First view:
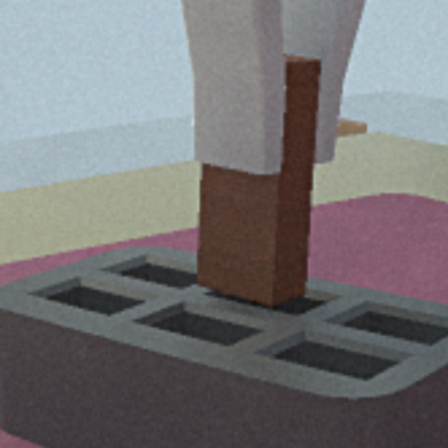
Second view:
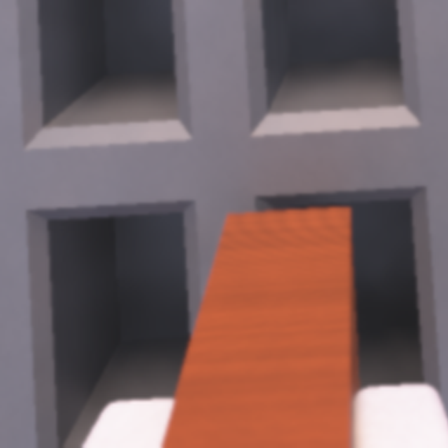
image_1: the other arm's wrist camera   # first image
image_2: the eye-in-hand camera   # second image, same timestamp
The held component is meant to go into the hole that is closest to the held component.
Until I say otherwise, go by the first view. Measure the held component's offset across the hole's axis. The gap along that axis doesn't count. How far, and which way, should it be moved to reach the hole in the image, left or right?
4.9 mm right
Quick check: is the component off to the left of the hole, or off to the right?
It's off to the left.
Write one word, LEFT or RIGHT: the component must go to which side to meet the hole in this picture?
RIGHT
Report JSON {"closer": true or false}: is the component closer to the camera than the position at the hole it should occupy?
{"closer": true}
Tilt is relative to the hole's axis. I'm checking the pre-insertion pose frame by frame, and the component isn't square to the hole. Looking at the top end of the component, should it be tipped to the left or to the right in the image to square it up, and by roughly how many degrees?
To the left, about 3°
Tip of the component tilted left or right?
Left
